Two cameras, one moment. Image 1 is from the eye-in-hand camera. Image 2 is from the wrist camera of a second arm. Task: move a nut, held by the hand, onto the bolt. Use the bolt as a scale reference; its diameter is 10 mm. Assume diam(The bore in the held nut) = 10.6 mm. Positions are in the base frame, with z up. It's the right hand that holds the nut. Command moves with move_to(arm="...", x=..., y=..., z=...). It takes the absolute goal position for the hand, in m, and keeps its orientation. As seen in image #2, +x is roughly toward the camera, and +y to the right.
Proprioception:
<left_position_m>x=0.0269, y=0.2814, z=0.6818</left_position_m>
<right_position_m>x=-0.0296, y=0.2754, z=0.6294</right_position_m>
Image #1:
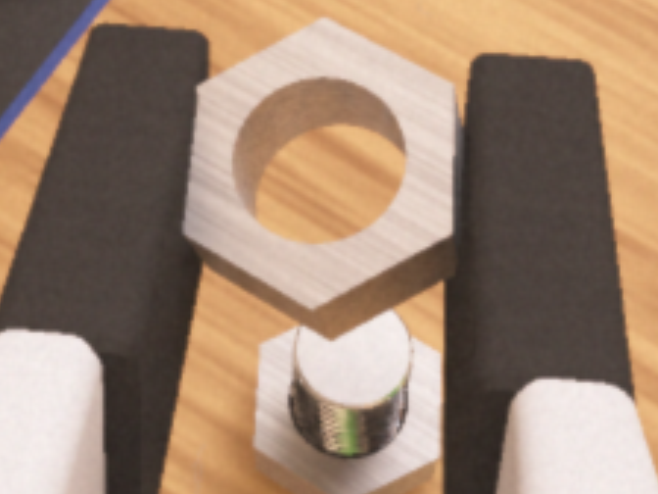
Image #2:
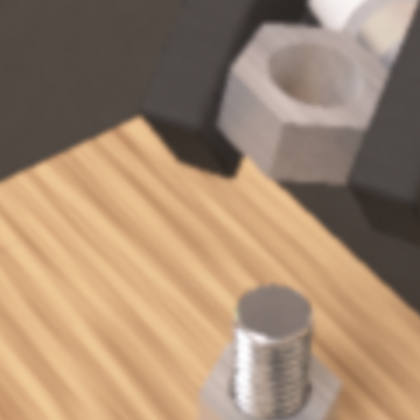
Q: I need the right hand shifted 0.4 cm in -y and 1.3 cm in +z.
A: move_to(arm="right", x=-0.0296, y=0.2714, z=0.6424)

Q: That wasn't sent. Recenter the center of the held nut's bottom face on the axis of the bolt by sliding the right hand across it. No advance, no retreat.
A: move_to(arm="right", x=-0.0304, y=0.2736, z=0.6294)
